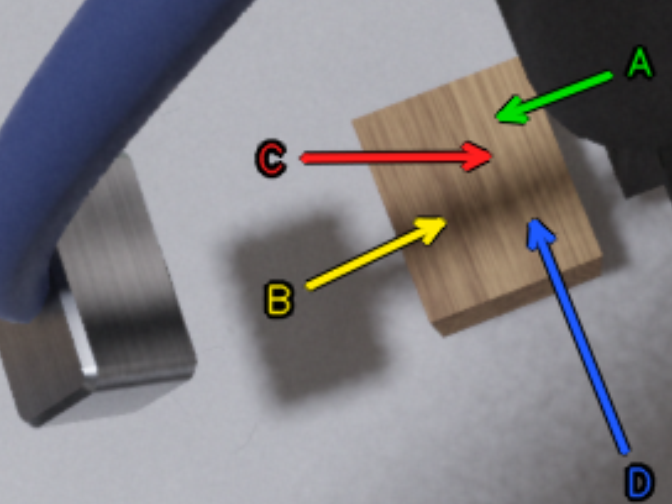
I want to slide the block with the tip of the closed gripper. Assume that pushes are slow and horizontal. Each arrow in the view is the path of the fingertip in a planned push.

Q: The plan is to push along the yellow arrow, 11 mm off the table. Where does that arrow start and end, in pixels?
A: From (309, 286) to (440, 223)

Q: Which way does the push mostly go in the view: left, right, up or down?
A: right

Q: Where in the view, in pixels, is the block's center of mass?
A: (481, 201)

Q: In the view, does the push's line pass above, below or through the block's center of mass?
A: Through it

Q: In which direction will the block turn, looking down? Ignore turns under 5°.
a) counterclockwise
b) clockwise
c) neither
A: c
